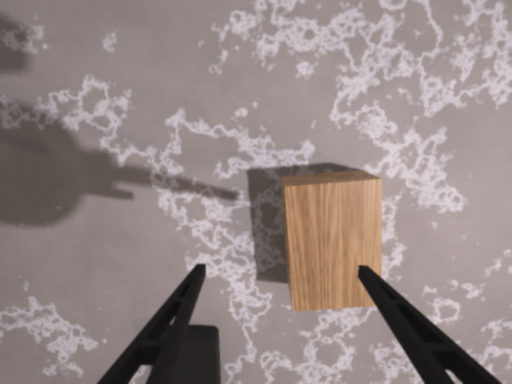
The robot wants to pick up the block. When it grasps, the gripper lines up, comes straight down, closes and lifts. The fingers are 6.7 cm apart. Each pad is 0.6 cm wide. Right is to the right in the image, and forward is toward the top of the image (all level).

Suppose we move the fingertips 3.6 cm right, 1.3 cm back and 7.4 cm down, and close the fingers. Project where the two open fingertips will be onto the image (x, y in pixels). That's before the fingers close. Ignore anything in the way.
(278, 236) and (375, 236)

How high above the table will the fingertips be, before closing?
1.4 cm

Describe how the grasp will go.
It's held firmly, and lifts cleanly.
